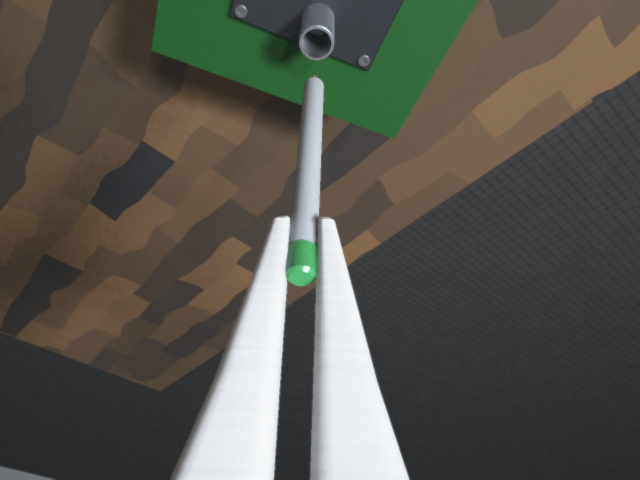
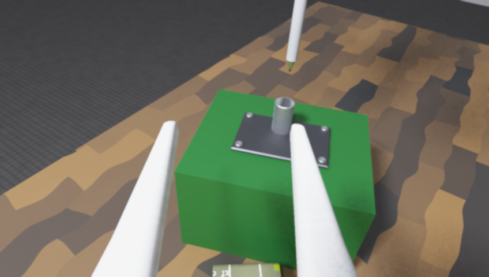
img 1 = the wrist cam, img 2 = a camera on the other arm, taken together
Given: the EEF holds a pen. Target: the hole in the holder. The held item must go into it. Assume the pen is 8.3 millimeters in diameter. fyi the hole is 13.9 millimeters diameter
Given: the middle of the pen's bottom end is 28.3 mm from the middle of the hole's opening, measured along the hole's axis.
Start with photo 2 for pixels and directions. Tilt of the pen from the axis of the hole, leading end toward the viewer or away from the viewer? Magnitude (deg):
0°
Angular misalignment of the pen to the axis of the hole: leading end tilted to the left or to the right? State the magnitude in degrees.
0°
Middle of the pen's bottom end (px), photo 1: (314, 74)
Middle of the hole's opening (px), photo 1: (316, 43)
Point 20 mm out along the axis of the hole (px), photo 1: (315, 63)
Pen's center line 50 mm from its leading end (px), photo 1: (310, 140)
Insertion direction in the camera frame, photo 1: [0.03, -0.72, 0.70]
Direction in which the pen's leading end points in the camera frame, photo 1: [0.03, -0.72, 0.70]
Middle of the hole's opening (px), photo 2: (285, 102)
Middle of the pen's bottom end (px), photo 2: (289, 71)
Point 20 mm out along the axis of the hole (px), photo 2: (288, 81)
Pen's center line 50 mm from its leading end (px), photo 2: (300, 7)
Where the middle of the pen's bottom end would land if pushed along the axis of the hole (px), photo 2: (284, 101)
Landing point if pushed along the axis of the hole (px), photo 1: (316, 45)
